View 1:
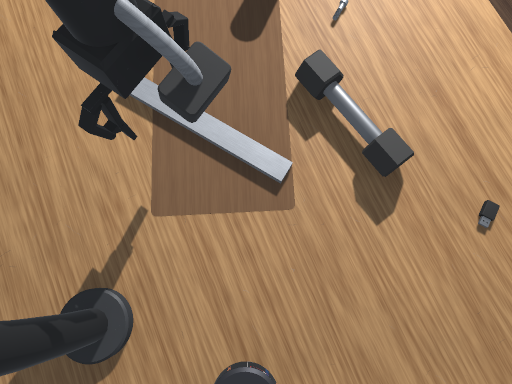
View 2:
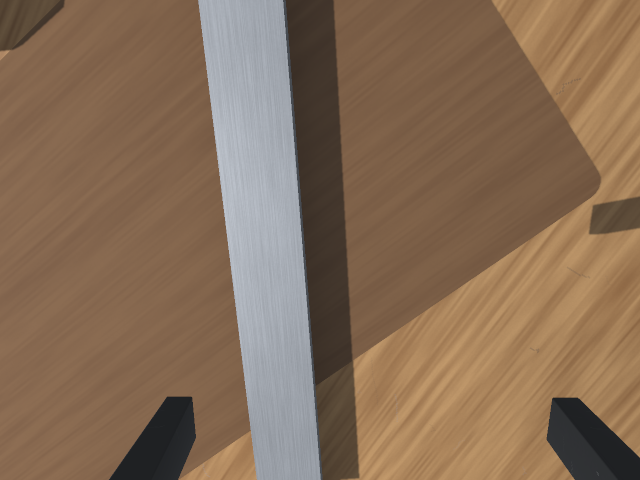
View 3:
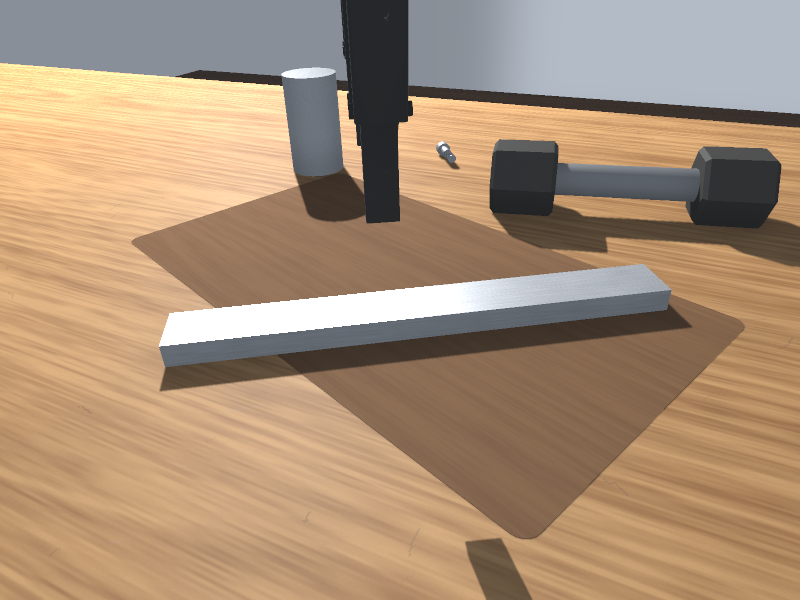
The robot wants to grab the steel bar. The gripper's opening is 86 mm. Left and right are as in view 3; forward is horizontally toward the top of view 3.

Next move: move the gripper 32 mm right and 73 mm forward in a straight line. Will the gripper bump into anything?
No
